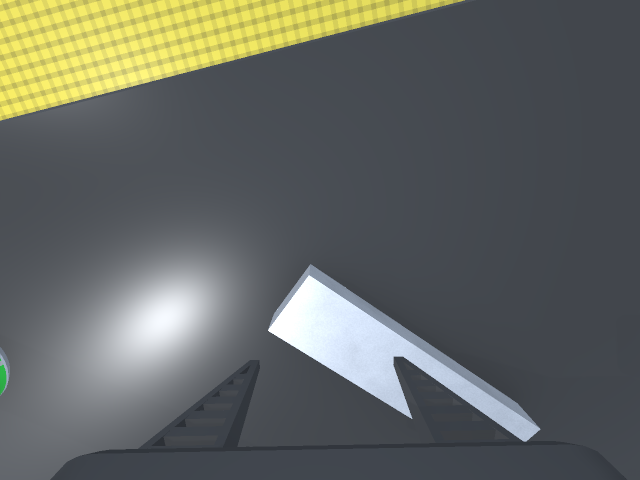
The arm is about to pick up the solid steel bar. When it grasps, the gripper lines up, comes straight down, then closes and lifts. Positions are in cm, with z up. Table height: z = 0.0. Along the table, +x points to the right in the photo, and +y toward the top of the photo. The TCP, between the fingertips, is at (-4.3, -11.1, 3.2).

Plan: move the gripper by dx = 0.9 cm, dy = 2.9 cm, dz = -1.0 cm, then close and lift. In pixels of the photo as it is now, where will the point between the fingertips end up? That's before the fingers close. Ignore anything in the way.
(346, 289)

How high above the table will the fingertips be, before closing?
2.2 cm

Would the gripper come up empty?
Yes.
